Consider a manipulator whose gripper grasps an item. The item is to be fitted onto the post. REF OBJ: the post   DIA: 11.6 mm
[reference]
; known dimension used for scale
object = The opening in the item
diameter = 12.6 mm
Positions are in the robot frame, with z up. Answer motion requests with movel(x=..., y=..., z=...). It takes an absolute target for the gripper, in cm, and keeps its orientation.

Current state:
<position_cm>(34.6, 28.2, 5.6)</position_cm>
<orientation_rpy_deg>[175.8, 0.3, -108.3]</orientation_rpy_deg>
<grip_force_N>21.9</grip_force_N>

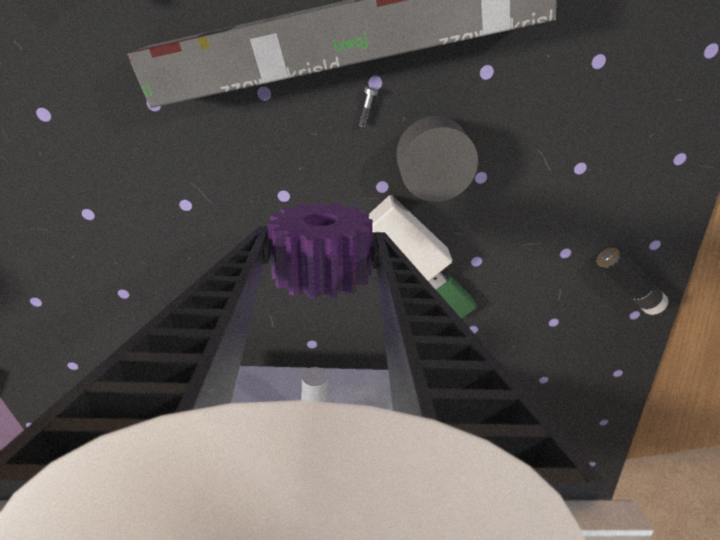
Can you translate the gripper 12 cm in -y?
movel(x=34.6, y=16.2, z=5.6)
